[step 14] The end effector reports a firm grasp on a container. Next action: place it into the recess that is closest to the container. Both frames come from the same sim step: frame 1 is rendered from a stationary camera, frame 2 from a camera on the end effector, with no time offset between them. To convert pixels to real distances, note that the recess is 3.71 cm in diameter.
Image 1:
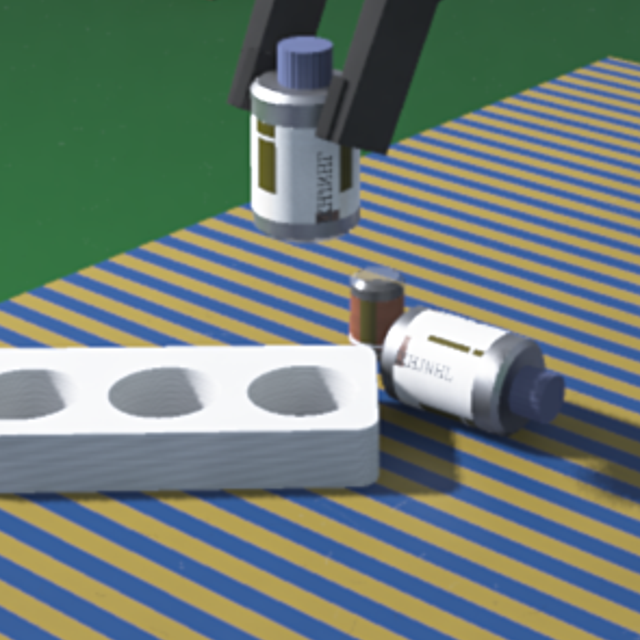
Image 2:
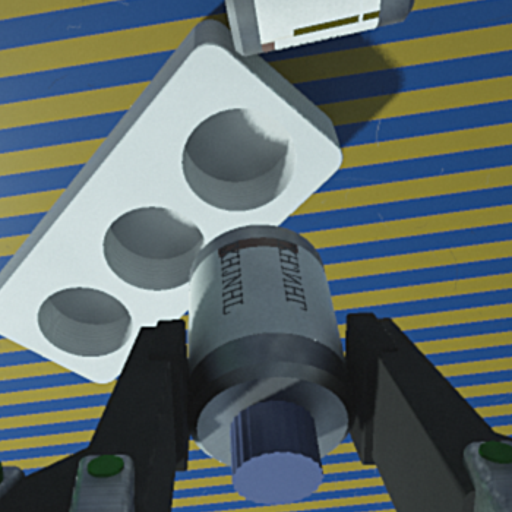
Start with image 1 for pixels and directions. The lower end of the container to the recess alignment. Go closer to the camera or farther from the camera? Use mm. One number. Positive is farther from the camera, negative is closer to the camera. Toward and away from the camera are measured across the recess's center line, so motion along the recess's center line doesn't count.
1.1

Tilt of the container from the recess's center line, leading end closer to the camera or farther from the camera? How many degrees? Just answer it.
Farther, 0.5°
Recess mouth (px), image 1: (302, 390)
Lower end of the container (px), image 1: (306, 224)
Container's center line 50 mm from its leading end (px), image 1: (305, 77)
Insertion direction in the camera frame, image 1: [-0.03, 0.95, 0.30]
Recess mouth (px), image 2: (238, 162)
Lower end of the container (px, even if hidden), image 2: (256, 275)
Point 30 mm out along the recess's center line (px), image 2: (243, 213)
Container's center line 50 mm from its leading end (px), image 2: (272, 432)
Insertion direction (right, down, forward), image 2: [-0.02, -0.66, 0.75]
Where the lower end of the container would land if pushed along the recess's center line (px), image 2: (244, 161)
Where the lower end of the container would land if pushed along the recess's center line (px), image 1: (307, 391)
